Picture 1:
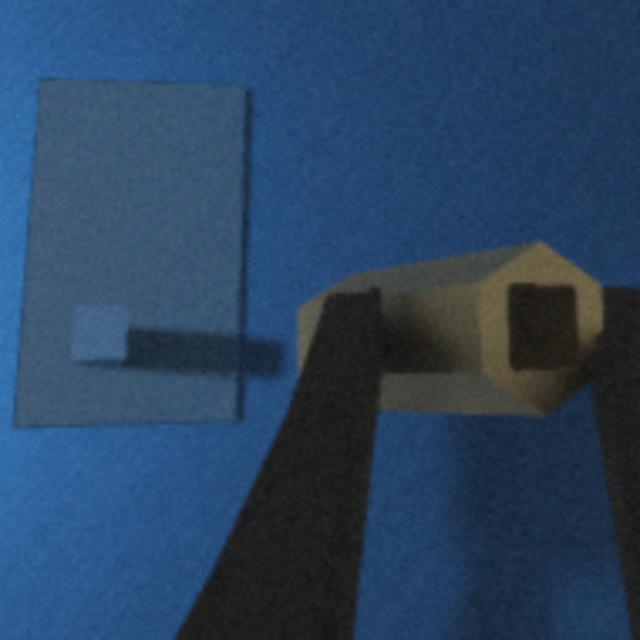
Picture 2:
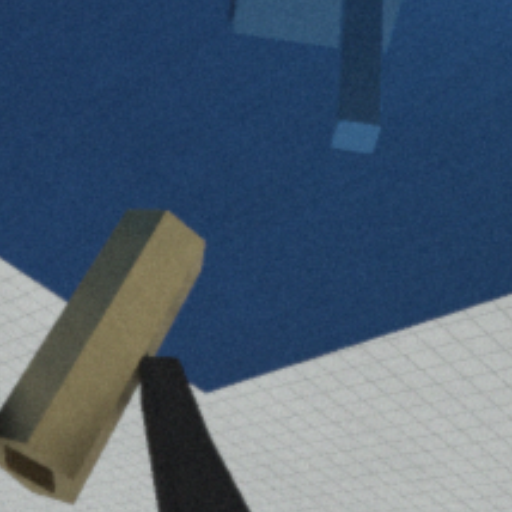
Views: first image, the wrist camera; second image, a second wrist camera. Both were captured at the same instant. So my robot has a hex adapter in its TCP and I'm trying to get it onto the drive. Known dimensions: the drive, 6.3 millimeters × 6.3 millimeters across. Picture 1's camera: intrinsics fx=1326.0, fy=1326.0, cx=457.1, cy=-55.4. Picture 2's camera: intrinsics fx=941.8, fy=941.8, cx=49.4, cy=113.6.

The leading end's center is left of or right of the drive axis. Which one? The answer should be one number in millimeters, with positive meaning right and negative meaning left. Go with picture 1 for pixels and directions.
26
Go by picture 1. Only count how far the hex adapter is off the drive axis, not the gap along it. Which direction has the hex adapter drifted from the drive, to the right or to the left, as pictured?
It has drifted to the right.
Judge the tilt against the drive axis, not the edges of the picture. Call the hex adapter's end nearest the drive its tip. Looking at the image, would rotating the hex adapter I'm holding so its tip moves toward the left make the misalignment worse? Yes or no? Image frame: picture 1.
Yes
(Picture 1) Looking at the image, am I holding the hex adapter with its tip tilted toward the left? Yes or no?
Yes
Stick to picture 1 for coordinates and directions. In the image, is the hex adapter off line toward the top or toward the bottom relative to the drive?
Toward the bottom
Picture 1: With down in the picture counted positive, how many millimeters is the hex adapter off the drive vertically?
2 mm
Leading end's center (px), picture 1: (349, 341)
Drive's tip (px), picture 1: (99, 331)
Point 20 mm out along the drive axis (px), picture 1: (98, 325)
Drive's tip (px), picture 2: (355, 137)
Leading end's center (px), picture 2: (164, 238)
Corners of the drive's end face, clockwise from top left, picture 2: (338, 119), (381, 126), (372, 154), (330, 147)
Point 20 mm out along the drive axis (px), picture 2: (350, 238)
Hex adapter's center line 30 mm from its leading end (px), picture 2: (61, 415)
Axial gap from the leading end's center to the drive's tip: 28 mm
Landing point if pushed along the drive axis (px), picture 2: (194, 101)
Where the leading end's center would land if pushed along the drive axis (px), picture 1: (312, 347)
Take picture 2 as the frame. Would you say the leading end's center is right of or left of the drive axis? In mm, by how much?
Left, 25 mm
